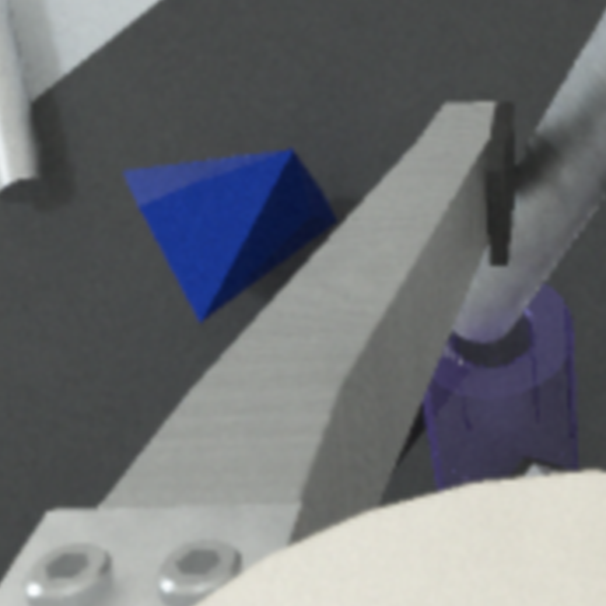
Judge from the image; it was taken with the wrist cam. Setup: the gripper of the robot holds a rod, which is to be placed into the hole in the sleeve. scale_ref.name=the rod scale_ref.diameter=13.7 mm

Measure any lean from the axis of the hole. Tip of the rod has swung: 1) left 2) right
1
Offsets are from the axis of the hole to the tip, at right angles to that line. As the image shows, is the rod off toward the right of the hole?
No
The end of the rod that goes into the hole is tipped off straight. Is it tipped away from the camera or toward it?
away
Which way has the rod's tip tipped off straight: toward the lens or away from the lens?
Away from the lens, by 15.8°.
